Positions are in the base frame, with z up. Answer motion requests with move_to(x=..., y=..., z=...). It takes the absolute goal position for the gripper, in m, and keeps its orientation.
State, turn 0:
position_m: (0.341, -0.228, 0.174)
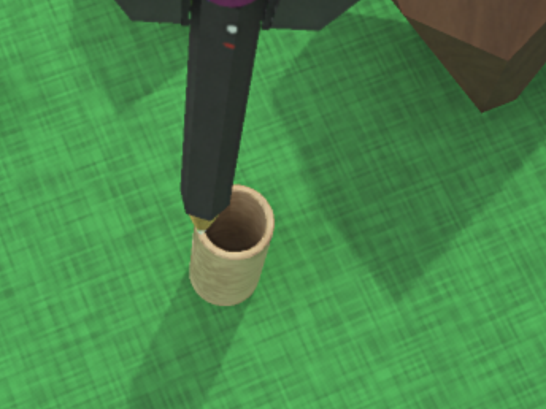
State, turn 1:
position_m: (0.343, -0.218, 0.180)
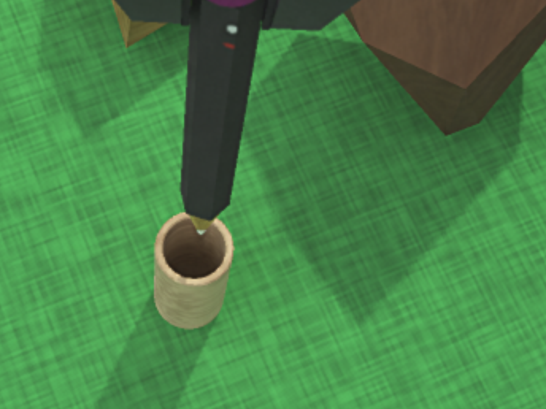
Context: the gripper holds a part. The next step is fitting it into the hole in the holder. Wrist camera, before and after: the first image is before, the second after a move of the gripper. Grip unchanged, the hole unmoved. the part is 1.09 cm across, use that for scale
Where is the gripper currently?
(0.343, -0.218, 0.180)
